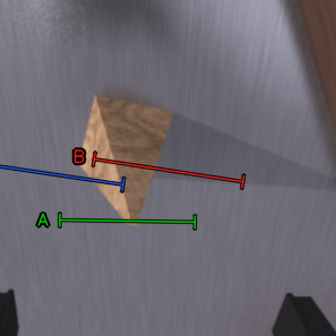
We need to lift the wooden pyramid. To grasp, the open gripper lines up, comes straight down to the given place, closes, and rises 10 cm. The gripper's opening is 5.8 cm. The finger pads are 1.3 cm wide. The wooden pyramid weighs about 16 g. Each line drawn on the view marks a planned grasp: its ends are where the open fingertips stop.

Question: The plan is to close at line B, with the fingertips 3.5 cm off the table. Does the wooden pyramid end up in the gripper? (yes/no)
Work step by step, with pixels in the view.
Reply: Open fingertips: [94, 159] and [242, 181]
Way in: clear.
The fingers overlap it by 2.5 cm from their tips.
Width at the pads: 1.5 cm
Once gripped, the pads press on it about 15° from head-on.
Weight: about 16 g
Center of mass: [126, 157], 0.4 cm horizontally from the middle of where it's gripped
The pads can hold that.
Answer: yes
